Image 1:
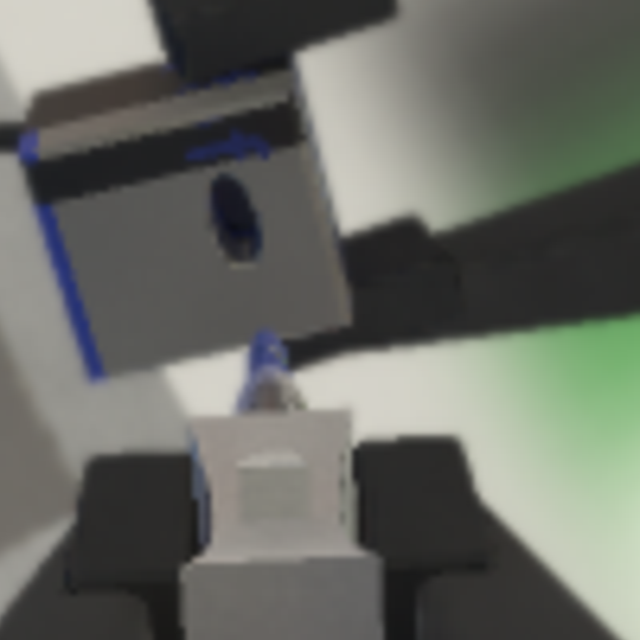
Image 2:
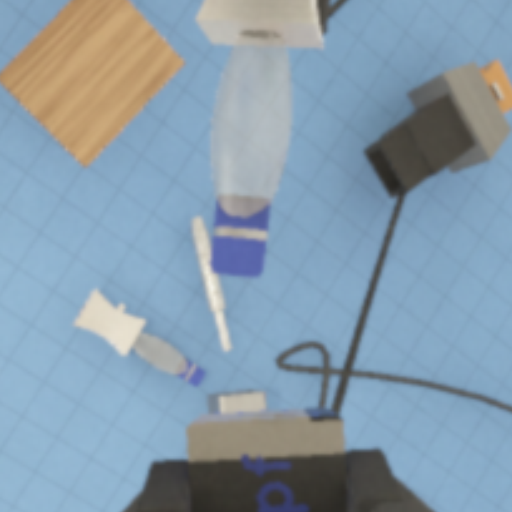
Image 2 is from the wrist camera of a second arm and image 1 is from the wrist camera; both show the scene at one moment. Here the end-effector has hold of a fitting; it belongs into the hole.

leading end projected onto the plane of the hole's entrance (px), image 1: (264,260)
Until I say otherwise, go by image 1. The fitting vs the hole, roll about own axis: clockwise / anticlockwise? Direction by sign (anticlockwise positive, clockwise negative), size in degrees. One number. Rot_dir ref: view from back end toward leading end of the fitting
-11
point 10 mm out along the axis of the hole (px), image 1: (233,271)
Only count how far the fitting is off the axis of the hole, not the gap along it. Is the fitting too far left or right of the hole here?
right
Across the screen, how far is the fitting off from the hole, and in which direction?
3 mm to the right
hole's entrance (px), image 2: (270,415)
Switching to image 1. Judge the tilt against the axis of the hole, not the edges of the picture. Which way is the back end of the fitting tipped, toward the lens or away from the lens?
Toward the lens
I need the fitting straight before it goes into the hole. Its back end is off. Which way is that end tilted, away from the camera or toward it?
Toward the camera.
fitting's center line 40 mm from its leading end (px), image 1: (279,573)
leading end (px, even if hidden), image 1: (267,374)
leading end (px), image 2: (235,275)
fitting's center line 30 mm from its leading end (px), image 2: (257,65)
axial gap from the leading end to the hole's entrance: 21 mm
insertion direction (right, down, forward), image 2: [0.06, 0.99, 0.08]
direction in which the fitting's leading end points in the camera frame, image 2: [-0.11, 0.99, 0.13]
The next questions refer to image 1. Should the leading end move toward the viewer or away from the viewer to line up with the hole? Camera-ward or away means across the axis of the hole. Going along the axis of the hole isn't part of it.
toward
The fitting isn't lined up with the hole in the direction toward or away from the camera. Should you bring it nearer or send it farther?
Nearer
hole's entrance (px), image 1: (233,222)
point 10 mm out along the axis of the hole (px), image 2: (267,350)
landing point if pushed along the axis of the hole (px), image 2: (243,417)
